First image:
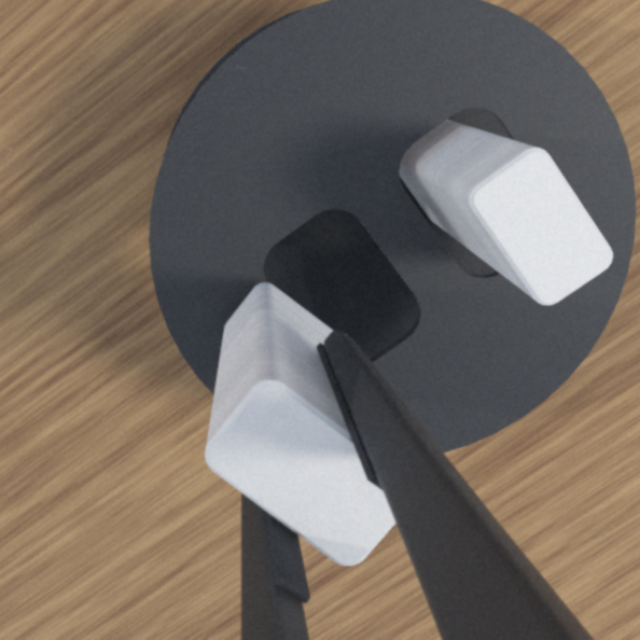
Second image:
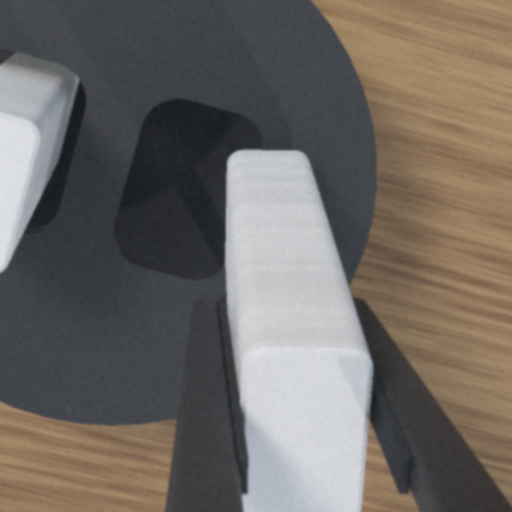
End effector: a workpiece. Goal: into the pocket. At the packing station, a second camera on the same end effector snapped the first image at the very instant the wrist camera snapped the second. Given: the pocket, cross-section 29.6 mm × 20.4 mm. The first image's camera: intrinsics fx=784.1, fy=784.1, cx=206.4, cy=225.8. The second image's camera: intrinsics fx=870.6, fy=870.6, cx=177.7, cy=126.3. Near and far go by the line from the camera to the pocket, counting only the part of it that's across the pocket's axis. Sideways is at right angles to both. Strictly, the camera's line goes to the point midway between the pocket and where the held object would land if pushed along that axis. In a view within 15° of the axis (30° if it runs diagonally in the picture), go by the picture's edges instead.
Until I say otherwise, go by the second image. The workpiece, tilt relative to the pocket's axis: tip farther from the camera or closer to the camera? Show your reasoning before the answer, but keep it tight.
If it were straight, the workpiece would be seen about 19° from end-on
It's seen about 25° from end-on
Its rear end leans 25 - 19 = 6° farther from the camera, so its tip points closer to the camera
Final answer: closer
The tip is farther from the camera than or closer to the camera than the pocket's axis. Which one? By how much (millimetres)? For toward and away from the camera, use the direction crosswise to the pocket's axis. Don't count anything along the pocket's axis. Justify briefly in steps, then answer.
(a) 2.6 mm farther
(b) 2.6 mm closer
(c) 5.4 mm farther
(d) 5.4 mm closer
The second image: tip at (266, 213), pocket at (187, 191)
The first image: tip at (289, 341), pocket at (342, 291)
Let g be the gap along the axis, d the offset away from the second image's camera, and s the offset to the right in the second image
s ≈ 11.9 mm
In the second image it looks 4.4 mm out along the axis: 0.29 g + 0.95 d - 0.13 s = 4.4
In the first image it looks 3.1 mm out along the axis: 0.35 g - 0.77 d + 0.53 s = 3.1
Solving: g = 2.8 mm, d = 5.4 mm
Final answer: c
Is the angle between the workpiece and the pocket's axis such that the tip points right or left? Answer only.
right
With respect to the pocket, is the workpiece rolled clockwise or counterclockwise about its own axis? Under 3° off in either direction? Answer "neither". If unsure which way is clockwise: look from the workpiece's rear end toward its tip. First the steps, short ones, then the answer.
Across its tip, its midline runs from (229, 213) to (303, 213)
Matched to the pocket, that would run from (231, 203) to (301, 222)
So it's rolled about 16° counterclockwise
Final answer: counterclockwise
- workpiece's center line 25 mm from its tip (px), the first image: (296, 386)
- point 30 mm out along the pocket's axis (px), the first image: (379, 355)
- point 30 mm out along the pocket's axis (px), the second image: (192, 258)
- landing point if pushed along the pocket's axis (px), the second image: (264, 207)
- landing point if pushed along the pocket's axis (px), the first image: (287, 335)
